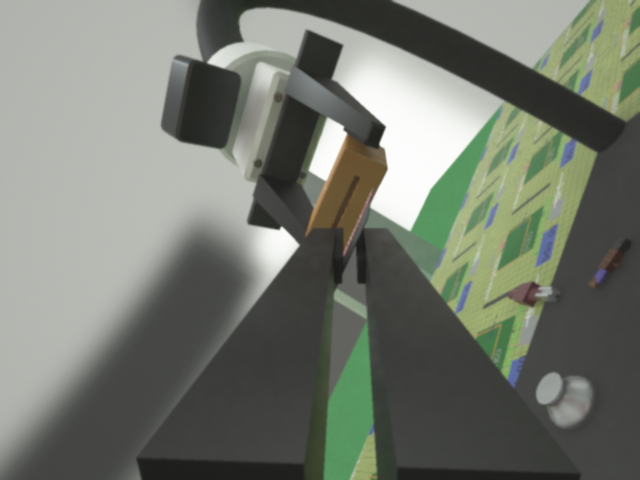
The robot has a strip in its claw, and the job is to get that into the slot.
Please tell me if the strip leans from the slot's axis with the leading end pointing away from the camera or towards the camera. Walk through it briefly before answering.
Leading end at (358, 221)
30 mm back along its center line: (348, 259)
If it were straight, that would be at (356, 277)
The difference has a component of 16.4 px towards the camera
At about 4.0 px/mm, that's 16.4 / 4.0 = 4.1 mm
Its back end leans asin(4.1 / 30) = 8° that way, so its leading end points away from the camera
Answer: away
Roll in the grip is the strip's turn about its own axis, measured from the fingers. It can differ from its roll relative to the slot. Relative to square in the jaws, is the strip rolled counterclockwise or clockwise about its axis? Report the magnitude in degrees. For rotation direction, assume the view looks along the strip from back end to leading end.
clockwise, 23 degrees
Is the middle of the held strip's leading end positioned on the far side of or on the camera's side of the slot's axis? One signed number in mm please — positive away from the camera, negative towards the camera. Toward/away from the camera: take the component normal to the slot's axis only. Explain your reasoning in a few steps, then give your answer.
Leading end at (358, 221), slot at (344, 205)
Gap along the axis ≈ 22.0 mm
Pushed straight in, it lands at (359, 193)
Its miss has a component of 13.5 px towards the camera
Scale that way ≈ 2.84 px/mm
Offset = 13.5 / 2.84 = 4.8 mm
Answer: -4.8
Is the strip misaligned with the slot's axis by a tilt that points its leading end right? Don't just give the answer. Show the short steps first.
Leading end at (358, 221)
30 mm back along its center line: (348, 259)
If it were straight, that would be at (356, 277)
The difference has a component of 9.3 px left
At about 4.66 px/mm, that's 9.3 / 4.66 = 2.0 mm
Its back end leans asin(2.0 / 30) = 4° that way, so its leading end points right
Answer: yes
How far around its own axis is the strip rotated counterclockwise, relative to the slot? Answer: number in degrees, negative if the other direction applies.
2
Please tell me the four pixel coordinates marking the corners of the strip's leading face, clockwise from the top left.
(372, 189), (373, 189), (346, 251), (344, 250)
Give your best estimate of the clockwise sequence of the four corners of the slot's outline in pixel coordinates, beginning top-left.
(355, 175), (360, 178), (334, 233), (329, 231)
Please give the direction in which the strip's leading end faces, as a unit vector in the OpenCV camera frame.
[0.16, -0.32, 0.93]
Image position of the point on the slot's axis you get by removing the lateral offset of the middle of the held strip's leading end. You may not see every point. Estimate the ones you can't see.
(340, 234)
